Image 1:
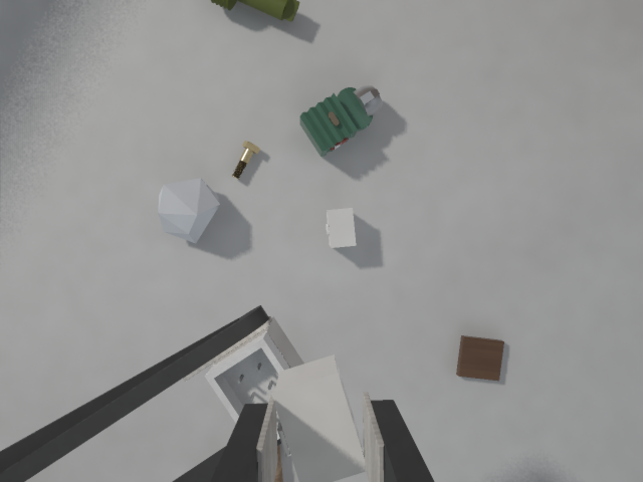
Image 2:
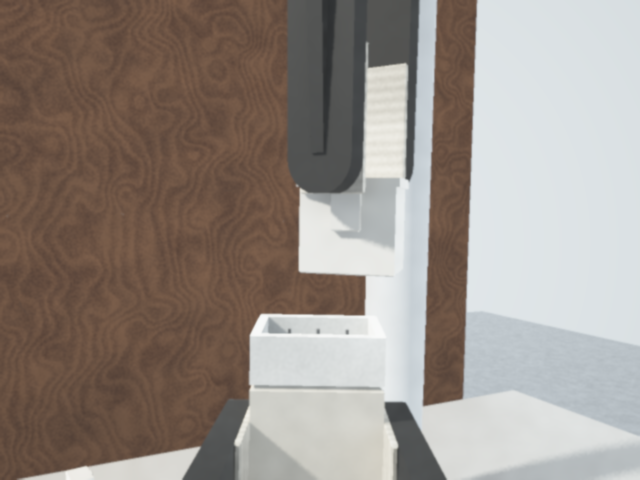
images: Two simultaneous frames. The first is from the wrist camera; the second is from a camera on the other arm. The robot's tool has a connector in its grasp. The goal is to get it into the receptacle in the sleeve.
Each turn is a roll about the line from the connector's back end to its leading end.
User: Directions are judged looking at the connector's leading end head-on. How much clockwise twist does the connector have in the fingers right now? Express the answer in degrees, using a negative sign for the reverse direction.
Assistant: 16

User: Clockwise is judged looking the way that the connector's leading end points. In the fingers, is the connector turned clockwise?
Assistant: No

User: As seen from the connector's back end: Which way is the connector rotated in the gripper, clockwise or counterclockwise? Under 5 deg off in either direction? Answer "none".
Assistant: Counterclockwise

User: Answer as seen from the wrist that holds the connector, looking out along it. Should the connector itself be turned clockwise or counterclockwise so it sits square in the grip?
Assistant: Clockwise
